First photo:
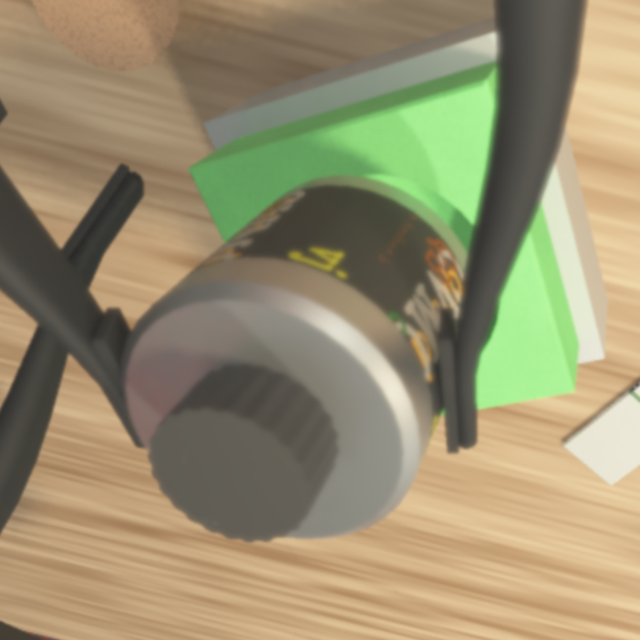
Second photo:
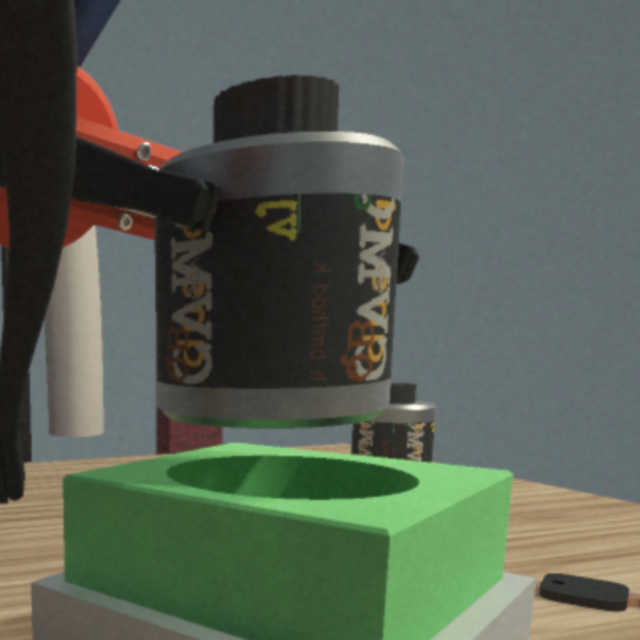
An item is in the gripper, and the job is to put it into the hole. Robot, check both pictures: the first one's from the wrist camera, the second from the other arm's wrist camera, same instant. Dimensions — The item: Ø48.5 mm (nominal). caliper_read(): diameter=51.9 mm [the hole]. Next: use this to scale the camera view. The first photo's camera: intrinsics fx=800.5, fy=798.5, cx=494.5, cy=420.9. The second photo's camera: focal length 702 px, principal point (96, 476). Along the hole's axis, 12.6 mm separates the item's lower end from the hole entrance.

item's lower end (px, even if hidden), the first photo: (365, 289)
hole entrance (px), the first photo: (385, 291)
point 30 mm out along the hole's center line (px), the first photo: (345, 355)
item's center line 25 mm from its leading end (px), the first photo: (323, 348)
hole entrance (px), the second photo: (287, 473)
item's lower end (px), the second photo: (268, 412)
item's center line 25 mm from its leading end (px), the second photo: (271, 294)
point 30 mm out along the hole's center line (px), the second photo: (293, 330)
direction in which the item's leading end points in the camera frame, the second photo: [0.03, 0.98, 0.22]
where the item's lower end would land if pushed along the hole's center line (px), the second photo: (266, 469)
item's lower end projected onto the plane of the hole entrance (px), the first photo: (381, 265)
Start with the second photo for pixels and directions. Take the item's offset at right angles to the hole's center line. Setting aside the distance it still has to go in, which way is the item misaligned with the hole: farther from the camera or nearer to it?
Farther
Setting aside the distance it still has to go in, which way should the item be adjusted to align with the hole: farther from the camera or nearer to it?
Nearer
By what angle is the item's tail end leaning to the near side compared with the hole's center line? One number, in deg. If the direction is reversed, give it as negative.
+2
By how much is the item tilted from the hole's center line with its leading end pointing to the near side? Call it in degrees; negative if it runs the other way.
-2
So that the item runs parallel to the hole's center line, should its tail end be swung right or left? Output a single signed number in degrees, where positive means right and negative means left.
+1
